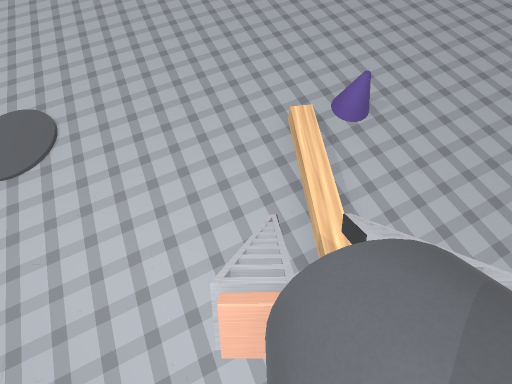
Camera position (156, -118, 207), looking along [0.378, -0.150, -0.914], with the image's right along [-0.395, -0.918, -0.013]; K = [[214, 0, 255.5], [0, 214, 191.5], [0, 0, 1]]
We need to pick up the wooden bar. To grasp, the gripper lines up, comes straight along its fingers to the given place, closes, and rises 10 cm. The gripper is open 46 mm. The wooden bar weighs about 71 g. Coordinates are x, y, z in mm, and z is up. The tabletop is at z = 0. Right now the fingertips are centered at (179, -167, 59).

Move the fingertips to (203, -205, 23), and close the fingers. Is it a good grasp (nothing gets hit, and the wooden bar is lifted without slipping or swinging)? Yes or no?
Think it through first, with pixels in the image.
Open fingertips: (300, 196) and (349, 195)
Their height above the table: 23 mm
Way in: clear.
The fingers overlap it by 3 mm from their tips.
Width at the pads: 26 mm
Once gripped, the pads press on it about 10° from head-on.
Weight: about 71 g
Center of mass: (321, 195)
The pads can hold that.
Answer: Yes

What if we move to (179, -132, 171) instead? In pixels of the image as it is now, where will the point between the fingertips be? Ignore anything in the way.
(275, 143)

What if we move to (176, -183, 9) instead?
(314, 235)

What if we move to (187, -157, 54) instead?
(290, 221)

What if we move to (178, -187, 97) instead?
(356, 192)

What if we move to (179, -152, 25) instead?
(284, 241)

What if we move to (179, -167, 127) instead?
(344, 178)

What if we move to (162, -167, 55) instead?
(320, 247)

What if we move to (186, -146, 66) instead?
(279, 223)
